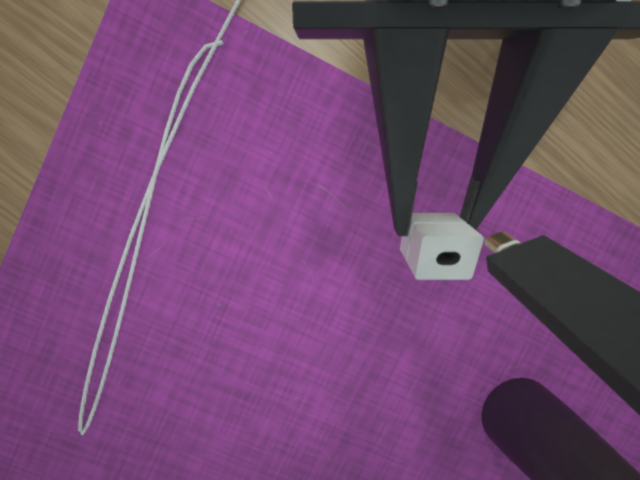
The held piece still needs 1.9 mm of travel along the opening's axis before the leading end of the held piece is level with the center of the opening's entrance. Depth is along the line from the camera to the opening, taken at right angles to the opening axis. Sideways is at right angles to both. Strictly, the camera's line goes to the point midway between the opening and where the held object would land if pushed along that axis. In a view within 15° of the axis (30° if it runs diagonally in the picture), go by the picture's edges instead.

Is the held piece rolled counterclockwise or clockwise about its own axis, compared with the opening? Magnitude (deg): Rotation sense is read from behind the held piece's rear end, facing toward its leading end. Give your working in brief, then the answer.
Across its leading end, its midline runs from [484, 242] to [506, 234]
Matched to the opening, that would run from [484, 239] to [505, 238]
So it's rolled about 23° counterclockwise
=> 23° counterclockwise

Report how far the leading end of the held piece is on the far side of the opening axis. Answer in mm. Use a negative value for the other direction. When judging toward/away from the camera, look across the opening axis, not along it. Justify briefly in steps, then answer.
Leading end at [495, 238], opening at [448, 258]
Gap along the axis ≈ 1.9 mm
Pushed straight in, it lands at [492, 236]
Its miss has a component of 10.0 px farther from the camera
Scale that way ≈ 2.29 px/mm
Offset = 10.0 / 2.29 = 4.4 mm
=> +4.4

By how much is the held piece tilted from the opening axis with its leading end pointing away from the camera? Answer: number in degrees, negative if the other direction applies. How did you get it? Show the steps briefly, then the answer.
Leading end at [495, 238]
30 mm back along its center line: [571, 296]
If it were straight, that would be at [564, 292]
The difference has a component of 8.6 px farther from the camera
At about 2.86 px/mm, that's 8.6 / 2.86 = 3.0 mm
Its rear end leans asin(3.0 / 30) = 6° that way, so its leading end points closer to the camera
=> -6
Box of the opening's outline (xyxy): [436, 251, 460, 265]
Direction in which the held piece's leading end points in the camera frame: [-0.09, -0.49, 0.87]
